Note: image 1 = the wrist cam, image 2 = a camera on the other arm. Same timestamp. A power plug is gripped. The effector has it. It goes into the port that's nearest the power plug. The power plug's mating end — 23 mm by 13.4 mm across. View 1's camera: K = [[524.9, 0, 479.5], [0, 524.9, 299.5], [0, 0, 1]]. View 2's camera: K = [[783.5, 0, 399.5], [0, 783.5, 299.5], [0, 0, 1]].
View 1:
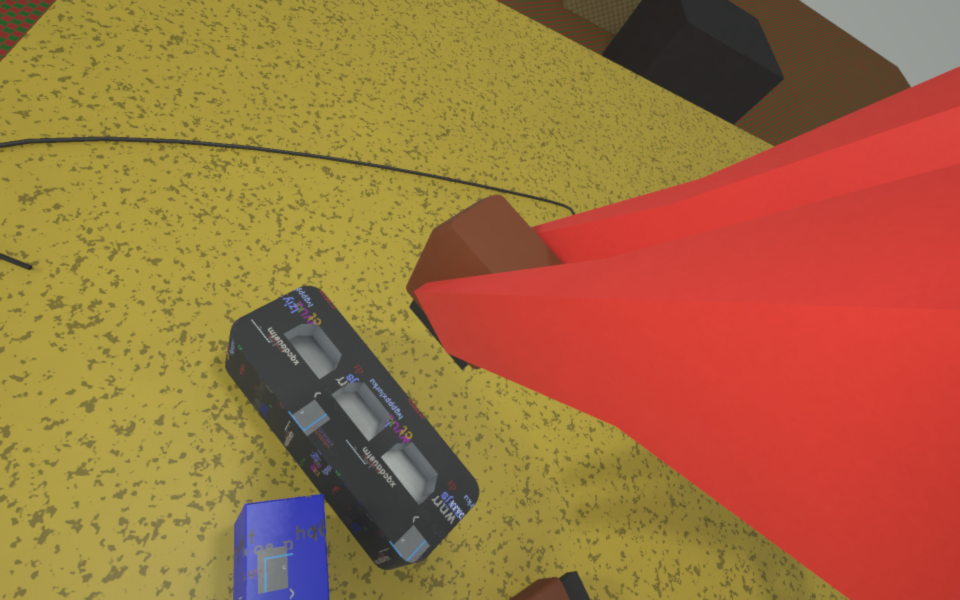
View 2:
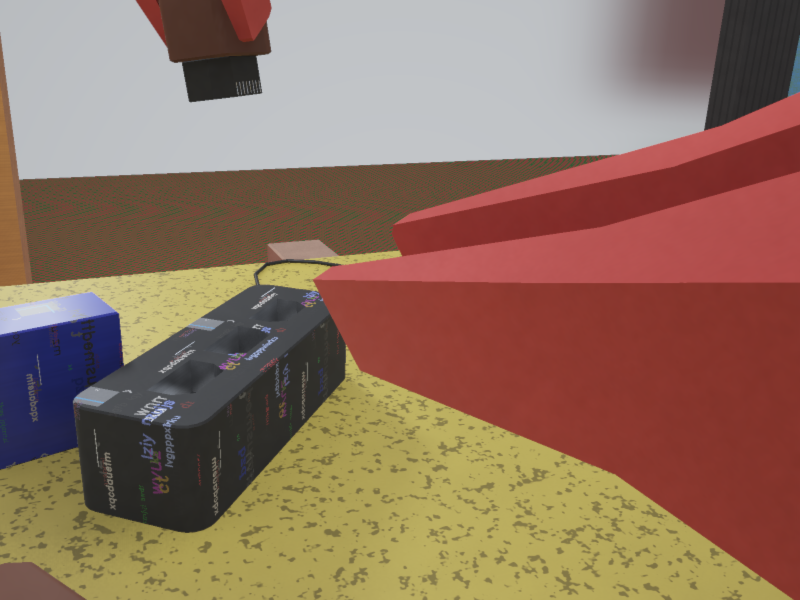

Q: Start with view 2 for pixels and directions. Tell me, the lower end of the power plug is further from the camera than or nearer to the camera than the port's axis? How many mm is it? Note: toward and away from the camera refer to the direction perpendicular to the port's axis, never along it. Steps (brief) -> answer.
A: View 2: bottom at (229, 97), port at (239, 340)
View 1: bottom at (452, 325), port at (363, 407)
Let g be the gap along the axis, d the offset away from view 2's camera, and s the offset to the right in view 2
s ≈ -0.4 mm
In view 2 it looks 71.8 mm out along the axis: 0.92 g + 0.38 d = 71.8
In view 1 it looks 4.4 mm across the axis (right is positive): -0.96 d - 0.28 s = 4.4
Solving: g = 79.9 mm, d = -4.5 mm
=> 4.5 mm nearer

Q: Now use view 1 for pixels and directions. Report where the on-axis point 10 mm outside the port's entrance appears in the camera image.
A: (370, 399)

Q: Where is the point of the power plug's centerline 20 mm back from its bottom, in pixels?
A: (474, 296)

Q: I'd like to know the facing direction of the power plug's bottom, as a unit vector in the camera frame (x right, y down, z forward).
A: [-0.32, 0.41, 0.86]

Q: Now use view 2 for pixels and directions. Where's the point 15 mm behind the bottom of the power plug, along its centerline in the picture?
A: (220, 44)

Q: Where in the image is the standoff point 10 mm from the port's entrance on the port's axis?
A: (238, 312)

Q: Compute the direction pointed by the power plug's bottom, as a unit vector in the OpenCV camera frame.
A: [0.11, 0.95, 0.28]

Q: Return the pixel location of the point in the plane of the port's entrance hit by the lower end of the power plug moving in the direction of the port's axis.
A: (238, 346)

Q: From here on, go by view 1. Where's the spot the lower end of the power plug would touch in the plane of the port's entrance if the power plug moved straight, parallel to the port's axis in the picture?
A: (373, 412)

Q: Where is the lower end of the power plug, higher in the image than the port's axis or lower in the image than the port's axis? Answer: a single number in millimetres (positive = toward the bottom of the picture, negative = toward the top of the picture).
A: 1.5

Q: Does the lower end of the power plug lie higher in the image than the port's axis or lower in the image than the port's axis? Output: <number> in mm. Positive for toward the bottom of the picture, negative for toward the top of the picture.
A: 1.5
